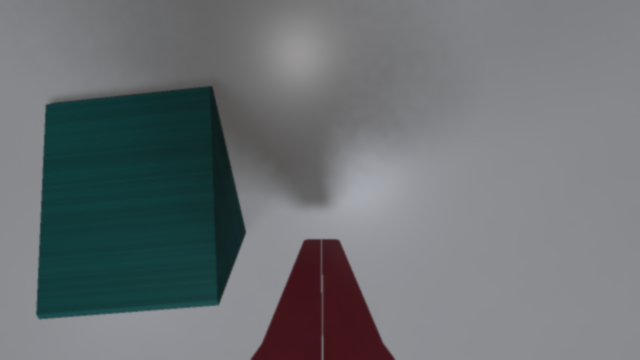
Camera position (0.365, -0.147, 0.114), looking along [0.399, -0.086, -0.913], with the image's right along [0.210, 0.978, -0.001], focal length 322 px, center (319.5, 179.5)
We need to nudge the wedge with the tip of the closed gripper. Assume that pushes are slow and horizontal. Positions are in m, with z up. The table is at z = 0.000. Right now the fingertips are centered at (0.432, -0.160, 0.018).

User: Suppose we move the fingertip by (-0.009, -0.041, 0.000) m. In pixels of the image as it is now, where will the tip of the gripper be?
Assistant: (204, 242)

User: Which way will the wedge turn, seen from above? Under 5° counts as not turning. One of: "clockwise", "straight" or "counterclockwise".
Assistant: clockwise
